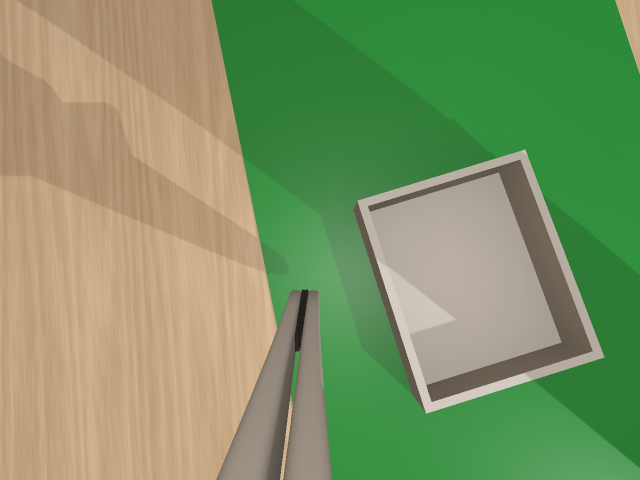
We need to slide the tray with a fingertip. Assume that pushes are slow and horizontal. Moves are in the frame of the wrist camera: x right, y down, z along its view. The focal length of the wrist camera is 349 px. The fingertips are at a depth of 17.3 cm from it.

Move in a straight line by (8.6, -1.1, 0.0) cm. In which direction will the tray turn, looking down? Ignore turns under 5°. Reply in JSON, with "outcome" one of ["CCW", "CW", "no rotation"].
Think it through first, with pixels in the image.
The push goes from (305, 295) to (478, 274).
In the image, it goes mostly right.
The center of mass is at (463, 276). Projected to the push's height, it's at (469, 276).
The push's line passes through the center of mass.
Pushing right, through the center of mass, slides it with almost no turn.
Answer: {"outcome": "no rotation"}

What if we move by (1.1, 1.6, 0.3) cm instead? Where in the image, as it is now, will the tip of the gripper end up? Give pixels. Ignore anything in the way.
(327, 325)

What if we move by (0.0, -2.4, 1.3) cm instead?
(306, 247)
